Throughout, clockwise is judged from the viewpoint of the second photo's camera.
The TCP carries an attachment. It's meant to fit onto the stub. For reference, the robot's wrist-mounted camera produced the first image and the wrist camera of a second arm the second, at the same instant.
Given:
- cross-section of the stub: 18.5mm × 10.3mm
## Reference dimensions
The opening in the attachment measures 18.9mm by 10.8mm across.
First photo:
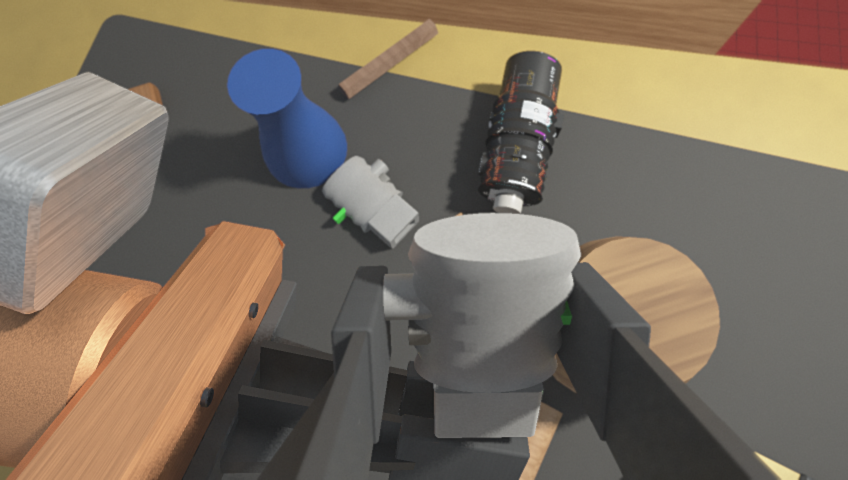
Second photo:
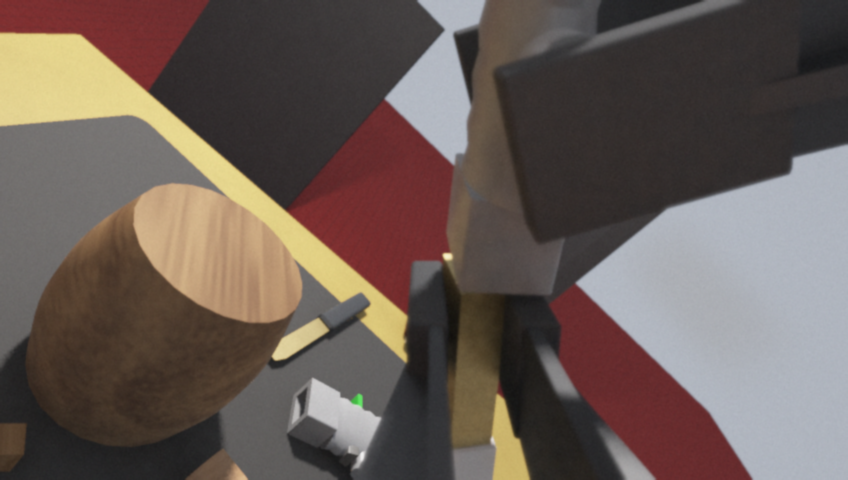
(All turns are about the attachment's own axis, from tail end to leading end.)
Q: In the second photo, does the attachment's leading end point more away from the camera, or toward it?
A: away

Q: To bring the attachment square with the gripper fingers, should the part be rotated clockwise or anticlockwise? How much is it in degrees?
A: 0°
